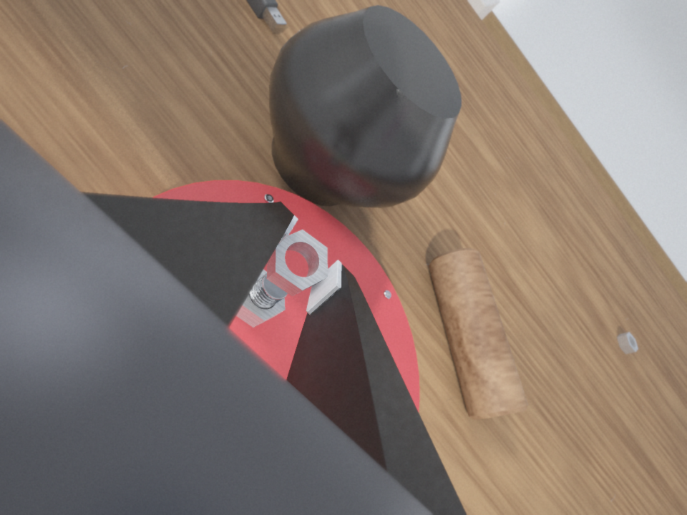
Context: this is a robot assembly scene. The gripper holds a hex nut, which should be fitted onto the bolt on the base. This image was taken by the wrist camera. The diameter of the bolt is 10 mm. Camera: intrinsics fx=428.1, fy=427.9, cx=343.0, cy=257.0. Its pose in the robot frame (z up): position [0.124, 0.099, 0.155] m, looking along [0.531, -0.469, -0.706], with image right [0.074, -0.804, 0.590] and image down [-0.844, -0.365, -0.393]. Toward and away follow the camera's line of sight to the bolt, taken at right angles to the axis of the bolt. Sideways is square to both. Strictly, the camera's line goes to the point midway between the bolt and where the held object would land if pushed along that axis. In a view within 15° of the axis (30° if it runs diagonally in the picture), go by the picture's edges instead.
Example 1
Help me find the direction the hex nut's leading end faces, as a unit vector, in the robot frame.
[0.17, -0.14, -0.97]
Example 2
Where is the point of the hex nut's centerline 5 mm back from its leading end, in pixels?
(298, 262)
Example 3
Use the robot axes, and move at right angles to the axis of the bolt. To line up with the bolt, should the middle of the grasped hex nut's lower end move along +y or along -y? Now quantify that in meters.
-y, 0.001 m
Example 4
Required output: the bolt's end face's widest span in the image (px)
30 px
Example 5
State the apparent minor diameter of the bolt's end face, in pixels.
24 px
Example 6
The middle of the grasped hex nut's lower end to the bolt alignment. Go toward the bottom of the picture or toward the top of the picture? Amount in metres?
Down, 0.002 m
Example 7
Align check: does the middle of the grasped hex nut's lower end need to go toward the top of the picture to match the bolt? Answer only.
No
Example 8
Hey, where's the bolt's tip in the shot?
(276, 284)
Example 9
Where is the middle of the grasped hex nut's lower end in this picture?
(292, 267)
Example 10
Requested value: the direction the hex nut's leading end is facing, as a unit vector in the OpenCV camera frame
[-0.45, 0.29, 0.85]
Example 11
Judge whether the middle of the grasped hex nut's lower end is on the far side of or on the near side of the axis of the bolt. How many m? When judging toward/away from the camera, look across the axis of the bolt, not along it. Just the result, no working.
Far side, 0.001 m
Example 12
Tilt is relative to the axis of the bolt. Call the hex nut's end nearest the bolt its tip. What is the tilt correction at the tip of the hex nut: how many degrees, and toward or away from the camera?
12.9° toward the camera
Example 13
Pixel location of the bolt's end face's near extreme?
(266, 292)
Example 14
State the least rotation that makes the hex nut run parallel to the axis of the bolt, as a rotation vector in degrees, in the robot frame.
[8, 10, 0]
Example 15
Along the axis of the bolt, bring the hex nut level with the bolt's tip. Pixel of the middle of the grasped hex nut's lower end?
(276, 278)
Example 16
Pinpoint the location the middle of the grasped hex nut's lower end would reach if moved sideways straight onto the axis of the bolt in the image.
(292, 273)
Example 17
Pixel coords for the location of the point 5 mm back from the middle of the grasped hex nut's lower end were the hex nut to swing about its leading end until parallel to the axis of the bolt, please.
(300, 260)
